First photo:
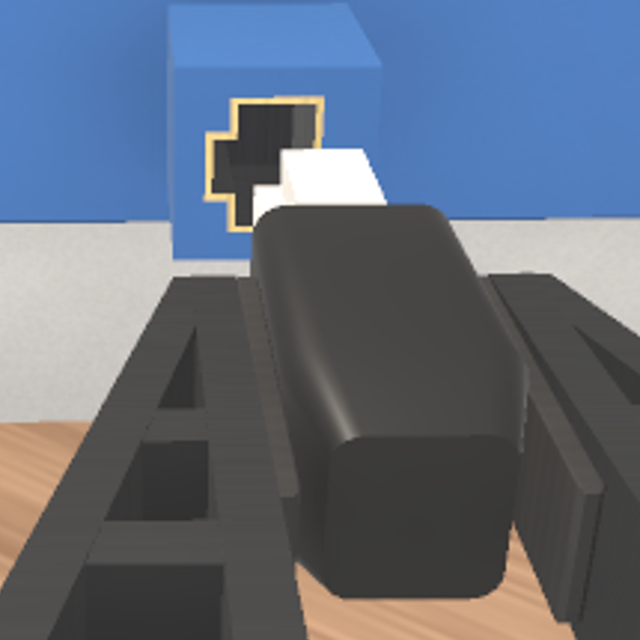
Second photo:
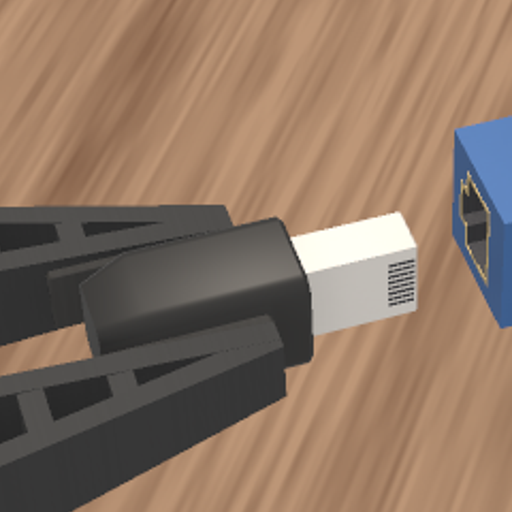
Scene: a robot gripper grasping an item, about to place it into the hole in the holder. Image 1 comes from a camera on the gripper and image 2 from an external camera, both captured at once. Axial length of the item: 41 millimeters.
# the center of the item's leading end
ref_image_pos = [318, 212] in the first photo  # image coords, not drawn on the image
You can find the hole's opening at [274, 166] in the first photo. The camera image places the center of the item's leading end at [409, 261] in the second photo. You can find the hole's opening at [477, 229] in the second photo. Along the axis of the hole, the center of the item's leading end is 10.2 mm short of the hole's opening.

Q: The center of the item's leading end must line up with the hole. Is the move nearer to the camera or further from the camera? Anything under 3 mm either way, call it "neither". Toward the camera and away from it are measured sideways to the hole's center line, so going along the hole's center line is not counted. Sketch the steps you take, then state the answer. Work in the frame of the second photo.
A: The second photo: tip at [409, 261], hole at [477, 229]
The first photo: tip at [318, 212], hole at [274, 166]
Let g be the gap along the axis, d the offset away from the second photo's camera, and s the offset downward in the second photo
s ≈ 1.9 mm
In the second photo it looks 9.3 mm out along the axis: 0.97 g + 0.26 d = 9.3
In the first photo it looks 2.5 mm across the axis (right is positive): -0.86 d + 0.51 s = 2.5
Solving: g = 10.1 mm, d = -1.8 mm
Answer: neither
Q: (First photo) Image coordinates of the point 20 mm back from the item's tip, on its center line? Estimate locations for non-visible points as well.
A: [356, 329]
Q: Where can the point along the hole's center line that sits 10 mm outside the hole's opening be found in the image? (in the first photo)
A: [287, 211]
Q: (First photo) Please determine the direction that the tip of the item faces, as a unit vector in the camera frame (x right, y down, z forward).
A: [0.00, -0.41, 0.91]
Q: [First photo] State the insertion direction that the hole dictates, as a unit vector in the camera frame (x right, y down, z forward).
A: [0.00, -0.41, 0.91]
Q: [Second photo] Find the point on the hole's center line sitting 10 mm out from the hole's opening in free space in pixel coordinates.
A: [404, 247]
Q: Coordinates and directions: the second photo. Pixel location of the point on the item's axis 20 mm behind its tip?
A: [258, 298]
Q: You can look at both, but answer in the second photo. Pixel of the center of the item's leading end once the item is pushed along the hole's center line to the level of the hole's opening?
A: [484, 242]
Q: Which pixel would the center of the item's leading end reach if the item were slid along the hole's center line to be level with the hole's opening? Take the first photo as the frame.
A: [302, 166]
